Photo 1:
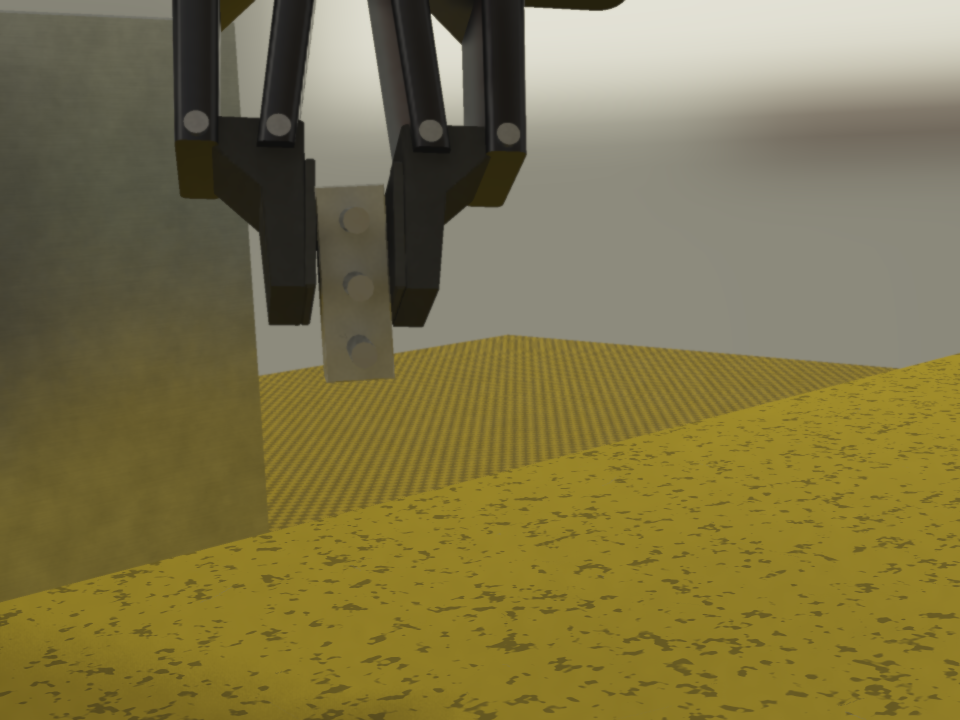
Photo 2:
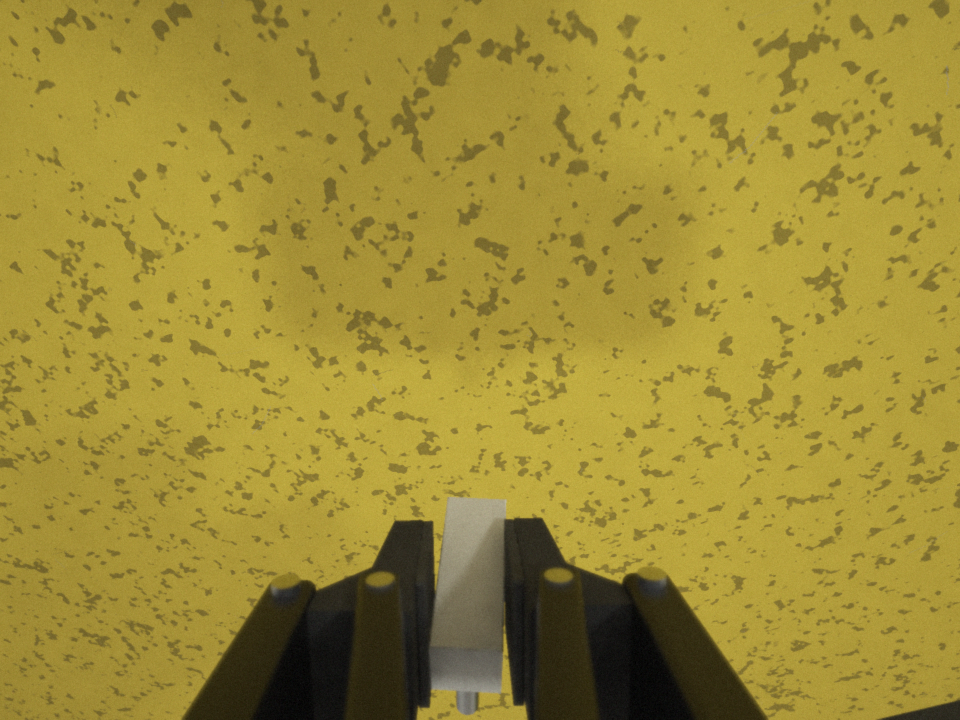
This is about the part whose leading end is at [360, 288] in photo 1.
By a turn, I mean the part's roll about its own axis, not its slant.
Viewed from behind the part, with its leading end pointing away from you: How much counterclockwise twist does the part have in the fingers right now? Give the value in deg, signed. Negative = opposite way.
-4

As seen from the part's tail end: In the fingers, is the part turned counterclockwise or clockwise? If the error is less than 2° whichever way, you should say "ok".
clockwise

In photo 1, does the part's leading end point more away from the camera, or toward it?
toward

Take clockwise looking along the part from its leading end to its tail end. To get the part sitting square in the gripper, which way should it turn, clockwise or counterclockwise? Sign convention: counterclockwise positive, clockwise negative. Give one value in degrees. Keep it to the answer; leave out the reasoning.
-4
